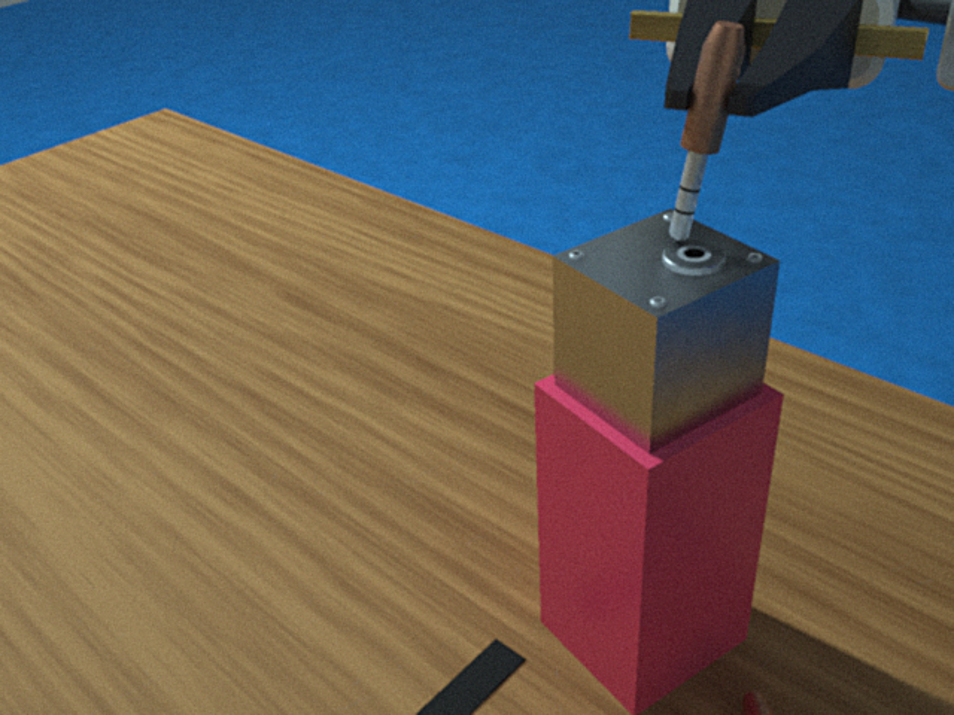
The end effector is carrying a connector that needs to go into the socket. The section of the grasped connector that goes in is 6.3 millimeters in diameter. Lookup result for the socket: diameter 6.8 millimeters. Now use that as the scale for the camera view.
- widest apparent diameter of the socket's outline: 22 px
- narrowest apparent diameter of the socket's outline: 10 px
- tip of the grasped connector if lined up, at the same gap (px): (694, 249)
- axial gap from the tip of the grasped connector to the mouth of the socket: 1.4 mm
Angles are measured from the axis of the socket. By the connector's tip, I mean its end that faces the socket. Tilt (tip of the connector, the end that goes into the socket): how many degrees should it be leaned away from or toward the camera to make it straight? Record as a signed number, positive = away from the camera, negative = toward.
5.5°
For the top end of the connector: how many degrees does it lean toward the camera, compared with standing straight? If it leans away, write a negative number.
-5.5°
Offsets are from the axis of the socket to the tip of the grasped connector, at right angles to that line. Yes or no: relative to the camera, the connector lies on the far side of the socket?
Yes
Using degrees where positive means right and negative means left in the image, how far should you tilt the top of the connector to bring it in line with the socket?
-8.9°
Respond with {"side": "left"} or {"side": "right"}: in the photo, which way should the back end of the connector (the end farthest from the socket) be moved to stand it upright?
{"side": "left"}
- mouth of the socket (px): (694, 253)
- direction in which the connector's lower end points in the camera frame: [-0.12, 0.85, 0.51]
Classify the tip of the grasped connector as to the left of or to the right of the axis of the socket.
left
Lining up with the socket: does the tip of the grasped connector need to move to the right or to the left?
right
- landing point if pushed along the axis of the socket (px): (677, 240)
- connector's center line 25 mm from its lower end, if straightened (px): (683, 164)
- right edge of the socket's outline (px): (705, 254)
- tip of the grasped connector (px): (678, 236)
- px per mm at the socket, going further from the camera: 1.5
